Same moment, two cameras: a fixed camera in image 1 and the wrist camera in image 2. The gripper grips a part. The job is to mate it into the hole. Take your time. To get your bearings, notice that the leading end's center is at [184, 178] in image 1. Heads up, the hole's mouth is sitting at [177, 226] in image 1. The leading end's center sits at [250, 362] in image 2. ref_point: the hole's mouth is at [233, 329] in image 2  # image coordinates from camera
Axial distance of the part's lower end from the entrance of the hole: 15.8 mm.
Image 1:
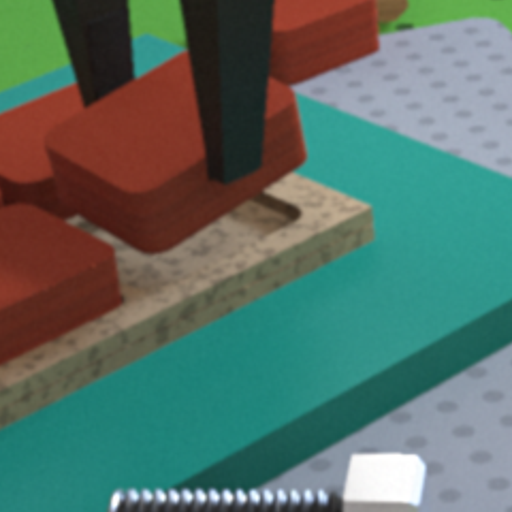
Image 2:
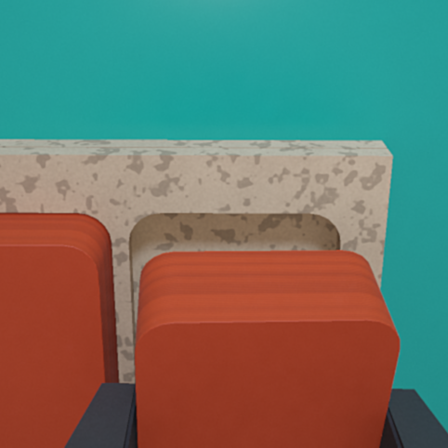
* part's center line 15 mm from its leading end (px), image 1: [173, 133]
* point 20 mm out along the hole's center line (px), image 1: [169, 163]
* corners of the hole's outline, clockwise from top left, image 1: [40, 240], [204, 165], [313, 213], [146, 294]
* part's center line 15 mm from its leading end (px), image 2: [258, 416]
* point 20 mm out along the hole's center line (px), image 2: [235, 381]
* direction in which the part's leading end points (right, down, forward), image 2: [-0.06, -0.49, 0.87]
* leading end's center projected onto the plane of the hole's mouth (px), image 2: [247, 322]
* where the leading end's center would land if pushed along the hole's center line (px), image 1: [190, 227]
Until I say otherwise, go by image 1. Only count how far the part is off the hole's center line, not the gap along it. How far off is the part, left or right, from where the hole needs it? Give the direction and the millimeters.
4 mm right
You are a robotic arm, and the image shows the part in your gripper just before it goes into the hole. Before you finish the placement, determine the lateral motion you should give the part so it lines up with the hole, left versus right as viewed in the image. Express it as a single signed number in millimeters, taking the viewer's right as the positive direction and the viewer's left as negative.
-4 mm
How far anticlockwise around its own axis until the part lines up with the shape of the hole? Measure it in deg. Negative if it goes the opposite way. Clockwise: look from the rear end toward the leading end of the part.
+1.4
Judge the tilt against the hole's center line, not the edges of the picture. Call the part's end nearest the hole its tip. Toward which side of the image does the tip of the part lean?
Right
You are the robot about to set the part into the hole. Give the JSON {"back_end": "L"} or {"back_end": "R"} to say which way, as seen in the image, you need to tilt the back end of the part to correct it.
{"back_end": "R"}
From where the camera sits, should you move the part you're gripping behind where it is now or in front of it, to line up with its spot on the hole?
Behind
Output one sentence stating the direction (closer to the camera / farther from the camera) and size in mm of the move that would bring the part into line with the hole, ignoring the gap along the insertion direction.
Move it 2 mm farther from the camera.
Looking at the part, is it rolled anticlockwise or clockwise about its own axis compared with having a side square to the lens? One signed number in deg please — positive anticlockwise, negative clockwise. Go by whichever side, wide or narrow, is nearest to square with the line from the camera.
+31.6
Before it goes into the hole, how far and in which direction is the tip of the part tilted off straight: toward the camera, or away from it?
7.8° away from the camera
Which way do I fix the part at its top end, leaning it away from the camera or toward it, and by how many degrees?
Away from the camera, 7.8°
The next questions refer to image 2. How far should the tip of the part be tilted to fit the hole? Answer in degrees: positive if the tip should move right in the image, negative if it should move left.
+2.5°
